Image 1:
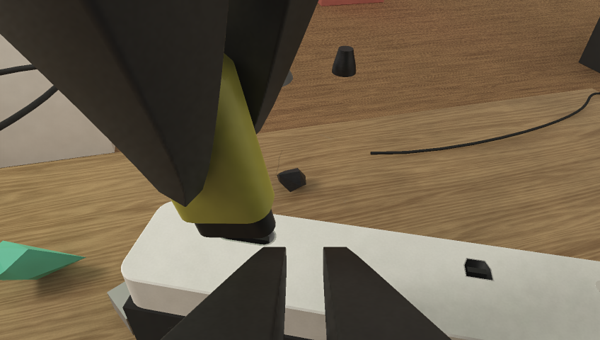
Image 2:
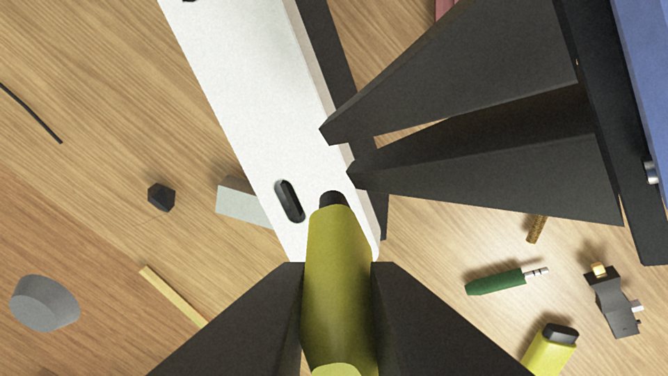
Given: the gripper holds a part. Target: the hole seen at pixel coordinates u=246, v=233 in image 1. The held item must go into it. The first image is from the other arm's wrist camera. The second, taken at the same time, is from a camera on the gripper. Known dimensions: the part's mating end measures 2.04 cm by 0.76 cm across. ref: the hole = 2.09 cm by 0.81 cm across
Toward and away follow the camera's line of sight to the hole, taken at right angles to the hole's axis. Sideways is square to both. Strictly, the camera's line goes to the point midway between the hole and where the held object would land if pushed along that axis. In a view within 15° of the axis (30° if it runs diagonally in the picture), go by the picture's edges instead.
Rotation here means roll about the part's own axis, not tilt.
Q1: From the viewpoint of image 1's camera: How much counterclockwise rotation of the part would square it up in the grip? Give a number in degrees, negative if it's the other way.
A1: -21
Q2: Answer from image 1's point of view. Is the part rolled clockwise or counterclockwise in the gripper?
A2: counterclockwise
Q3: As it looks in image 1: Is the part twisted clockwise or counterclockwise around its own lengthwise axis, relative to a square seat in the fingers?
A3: counterclockwise
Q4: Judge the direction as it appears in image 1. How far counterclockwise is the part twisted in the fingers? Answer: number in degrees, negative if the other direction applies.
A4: +21
